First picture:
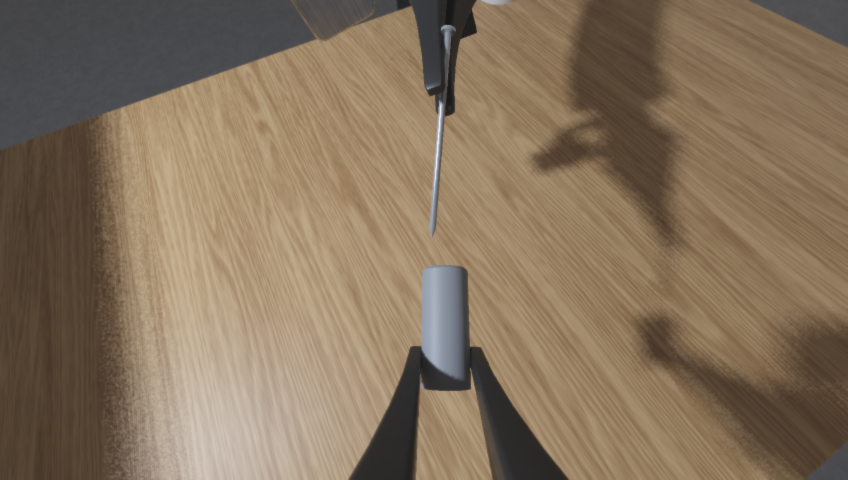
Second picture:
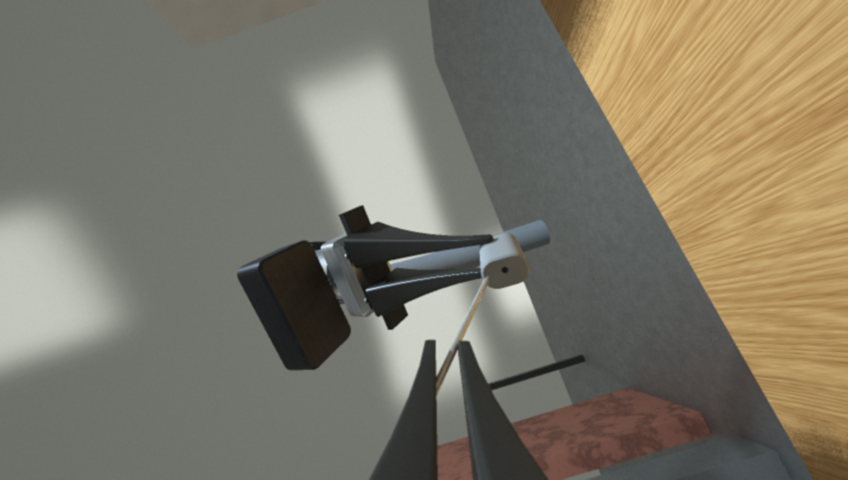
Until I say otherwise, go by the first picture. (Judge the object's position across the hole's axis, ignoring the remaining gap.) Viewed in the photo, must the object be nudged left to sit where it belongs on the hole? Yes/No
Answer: No
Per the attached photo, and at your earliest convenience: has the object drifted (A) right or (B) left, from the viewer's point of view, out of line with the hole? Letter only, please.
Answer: B
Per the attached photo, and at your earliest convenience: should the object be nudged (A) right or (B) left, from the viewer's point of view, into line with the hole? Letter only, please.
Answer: A
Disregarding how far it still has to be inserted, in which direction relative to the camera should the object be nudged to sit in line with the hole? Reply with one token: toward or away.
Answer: away
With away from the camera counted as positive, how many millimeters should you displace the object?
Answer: 7.0 mm
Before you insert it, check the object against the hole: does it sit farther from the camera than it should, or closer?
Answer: Closer
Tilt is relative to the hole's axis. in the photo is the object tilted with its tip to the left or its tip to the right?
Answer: left
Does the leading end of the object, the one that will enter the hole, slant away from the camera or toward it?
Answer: away
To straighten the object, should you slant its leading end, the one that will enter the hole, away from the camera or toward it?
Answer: toward
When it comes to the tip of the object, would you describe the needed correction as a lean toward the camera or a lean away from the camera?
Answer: Toward
